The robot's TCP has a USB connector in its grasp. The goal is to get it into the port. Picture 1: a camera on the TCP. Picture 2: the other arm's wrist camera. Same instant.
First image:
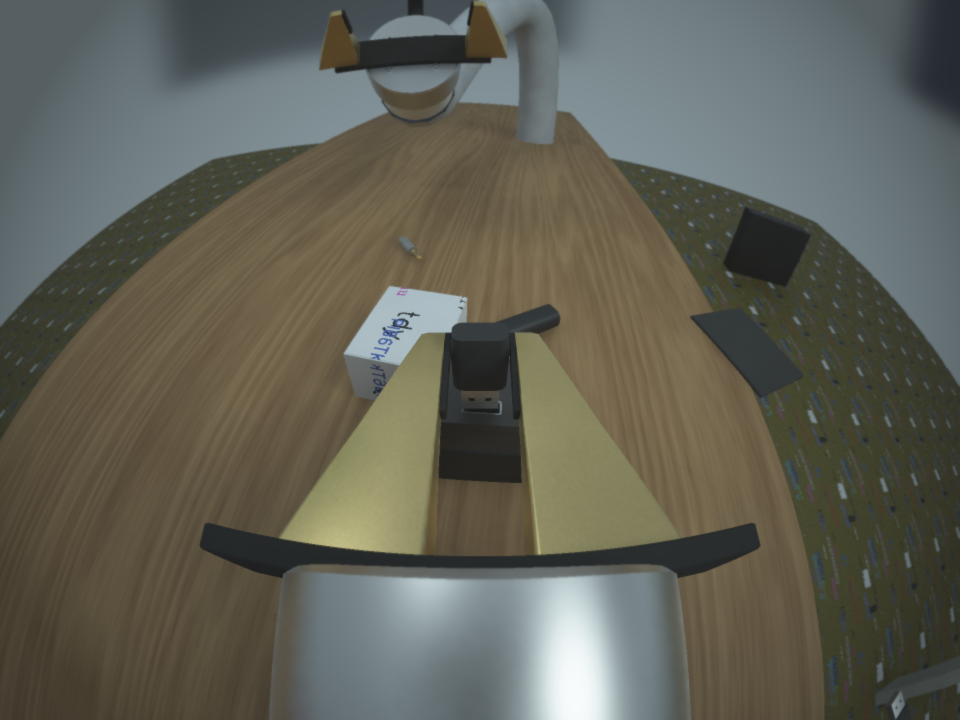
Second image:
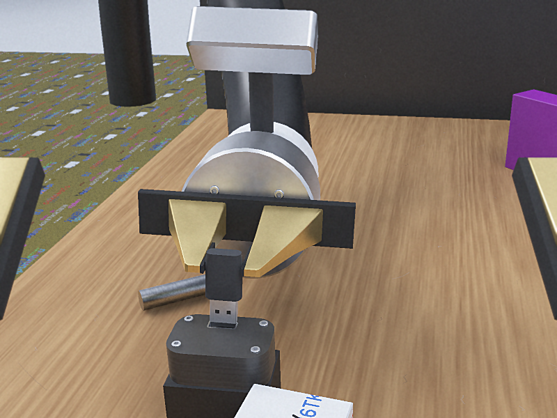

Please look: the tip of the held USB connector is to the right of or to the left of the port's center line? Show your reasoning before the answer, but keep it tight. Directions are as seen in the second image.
Lower end at [223, 320], port at [222, 324]
Gap along the axis ≈ 2.1 mm
Pushed straight in, it lands at [224, 324]
Its miss has a component of 1.7 px to the right
Scale that way ≈ 2.19 px/mm
Offset = 1.7 / 2.19 = 0.8 mm
Answer: right
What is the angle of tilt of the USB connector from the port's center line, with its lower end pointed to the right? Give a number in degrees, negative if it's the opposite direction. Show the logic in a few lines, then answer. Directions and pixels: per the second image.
Lower end at [223, 320]
30 mm back along its center line: [223, 260]
If it were straight, that would be at [219, 262]
The difference has a component of 4.4 px to the right
At about 2.28 px/mm, that's 4.4 / 2.28 = 1.9 mm
Its rear end leans asin(1.9 / 30) = 4° that way, so its lower end points to the left
Answer: -4
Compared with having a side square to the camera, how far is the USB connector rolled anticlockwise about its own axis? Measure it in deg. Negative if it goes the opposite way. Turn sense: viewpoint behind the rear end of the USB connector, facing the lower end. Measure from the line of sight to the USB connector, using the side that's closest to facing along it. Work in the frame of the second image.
-11
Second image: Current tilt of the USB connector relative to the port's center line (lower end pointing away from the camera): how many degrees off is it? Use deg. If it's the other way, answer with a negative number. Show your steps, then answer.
Lower end at [223, 320]
30 mm back along its center line: [223, 260]
If it were straight, that would be at [219, 262]
The difference has a component of 2.1 px further from the camera
At about 1.08 px/mm, that's 2.1 / 1.08 = 1.9 mm
Its rear end leans asin(1.9 / 30) = 4° that way, so its lower end points nearer to the camera
Answer: -4
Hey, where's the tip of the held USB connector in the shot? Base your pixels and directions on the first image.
[479, 403]
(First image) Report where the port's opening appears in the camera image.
[481, 406]
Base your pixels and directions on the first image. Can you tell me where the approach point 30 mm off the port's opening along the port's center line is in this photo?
[487, 341]
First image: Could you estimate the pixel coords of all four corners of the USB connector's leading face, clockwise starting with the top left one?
[462, 397], [497, 397], [498, 409], [461, 409]
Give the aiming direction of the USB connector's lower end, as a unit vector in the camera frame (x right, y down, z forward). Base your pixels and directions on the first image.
[0.00, 0.65, 0.76]
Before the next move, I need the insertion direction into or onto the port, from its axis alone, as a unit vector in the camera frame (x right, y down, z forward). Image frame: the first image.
[-0.05, 0.71, 0.71]
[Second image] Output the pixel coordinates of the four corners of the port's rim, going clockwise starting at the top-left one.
[210, 321], [236, 322], [234, 328], [208, 326]
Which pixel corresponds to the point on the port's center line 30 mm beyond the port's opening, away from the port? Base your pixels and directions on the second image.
[218, 267]
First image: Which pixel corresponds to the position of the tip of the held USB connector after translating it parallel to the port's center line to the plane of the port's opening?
[479, 407]
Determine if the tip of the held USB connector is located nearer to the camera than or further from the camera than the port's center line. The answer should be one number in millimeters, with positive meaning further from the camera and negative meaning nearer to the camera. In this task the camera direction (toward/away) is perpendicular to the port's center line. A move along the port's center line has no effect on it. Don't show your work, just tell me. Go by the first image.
-0.2
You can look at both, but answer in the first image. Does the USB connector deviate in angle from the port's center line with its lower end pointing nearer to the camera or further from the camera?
further
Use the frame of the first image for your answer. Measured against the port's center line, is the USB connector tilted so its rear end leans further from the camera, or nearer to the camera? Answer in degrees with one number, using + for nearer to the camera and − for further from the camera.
5
